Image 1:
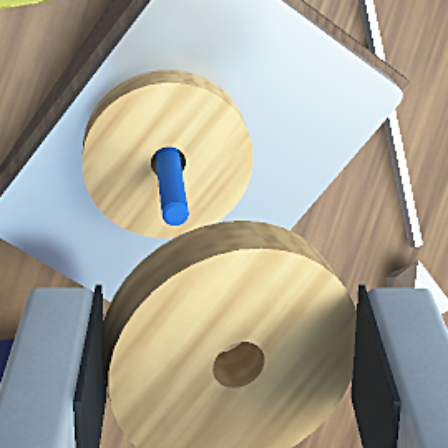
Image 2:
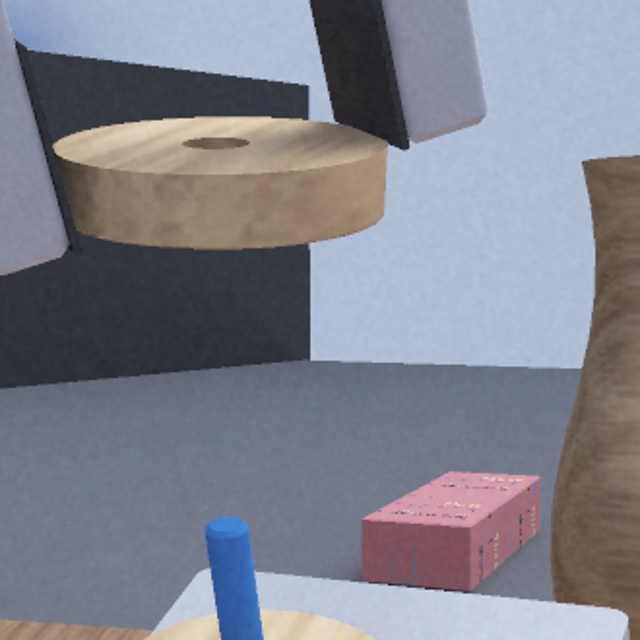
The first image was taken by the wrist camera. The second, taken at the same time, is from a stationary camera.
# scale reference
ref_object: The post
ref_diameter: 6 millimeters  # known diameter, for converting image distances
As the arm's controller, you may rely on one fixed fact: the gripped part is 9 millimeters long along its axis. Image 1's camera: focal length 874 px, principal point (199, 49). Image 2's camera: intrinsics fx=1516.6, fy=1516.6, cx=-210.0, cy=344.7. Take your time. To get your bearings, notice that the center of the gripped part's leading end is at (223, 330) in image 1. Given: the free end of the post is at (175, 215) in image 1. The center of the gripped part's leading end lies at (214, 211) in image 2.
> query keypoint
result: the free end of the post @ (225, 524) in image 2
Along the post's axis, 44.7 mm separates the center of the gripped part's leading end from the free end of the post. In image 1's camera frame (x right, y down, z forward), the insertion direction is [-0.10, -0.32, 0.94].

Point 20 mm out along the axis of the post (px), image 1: (182, 265)
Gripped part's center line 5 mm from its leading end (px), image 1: (231, 348)
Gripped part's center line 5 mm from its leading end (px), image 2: (215, 174)
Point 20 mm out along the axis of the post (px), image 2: (207, 394)
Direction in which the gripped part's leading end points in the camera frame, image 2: [0.06, 0.95, 0.29]
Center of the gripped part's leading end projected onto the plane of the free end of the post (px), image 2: (254, 509)
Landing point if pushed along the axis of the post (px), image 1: (198, 204)
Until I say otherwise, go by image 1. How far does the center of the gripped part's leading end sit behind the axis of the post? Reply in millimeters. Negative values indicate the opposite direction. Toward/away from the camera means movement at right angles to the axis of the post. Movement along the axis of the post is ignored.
-1.9
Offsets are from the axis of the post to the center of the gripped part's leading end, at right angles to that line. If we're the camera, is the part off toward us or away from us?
toward us
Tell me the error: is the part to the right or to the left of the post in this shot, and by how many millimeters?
To the right, 5.4 millimeters
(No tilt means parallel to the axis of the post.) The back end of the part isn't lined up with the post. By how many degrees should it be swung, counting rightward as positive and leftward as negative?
-9°
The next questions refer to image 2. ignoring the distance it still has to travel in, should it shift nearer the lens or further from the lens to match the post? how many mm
nearer the lens, 3.8 mm
